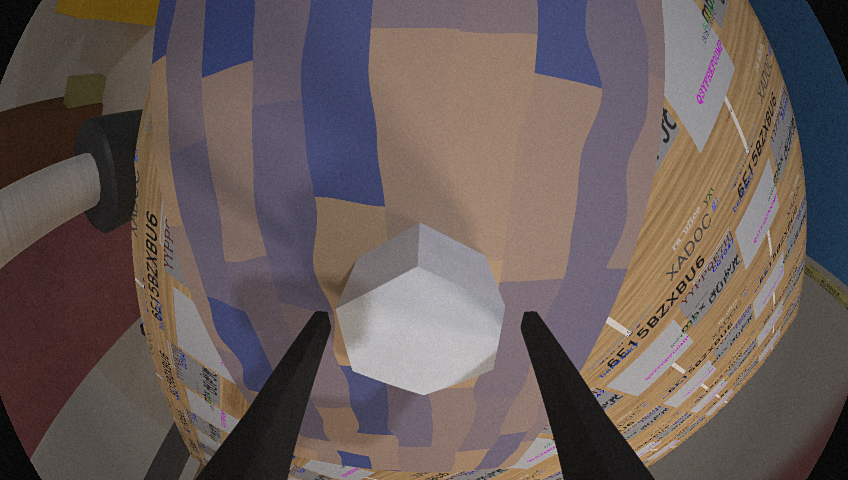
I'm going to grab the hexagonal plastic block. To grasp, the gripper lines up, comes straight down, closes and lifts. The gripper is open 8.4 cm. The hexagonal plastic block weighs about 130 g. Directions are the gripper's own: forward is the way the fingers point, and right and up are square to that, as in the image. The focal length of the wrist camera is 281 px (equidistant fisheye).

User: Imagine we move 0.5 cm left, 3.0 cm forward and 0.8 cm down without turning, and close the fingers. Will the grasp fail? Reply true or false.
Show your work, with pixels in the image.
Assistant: Open fingertips: [338, 294] and [494, 295]
Their height above the table: 0.3 cm
Way in: clear.
The fingers overlap it by 3.8 cm from their tips.
Width at the pads: 6.4 cm
Once gripped, the pads press on it head-on.
Weight: about 130 g
Center of mass: [421, 313], 0.3 cm horizontally from the middle of where it's gripped
The pads can hold that.
Answer: false

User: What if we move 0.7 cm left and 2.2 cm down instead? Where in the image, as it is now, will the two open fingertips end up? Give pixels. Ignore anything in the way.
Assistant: [325, 352] and [499, 354]
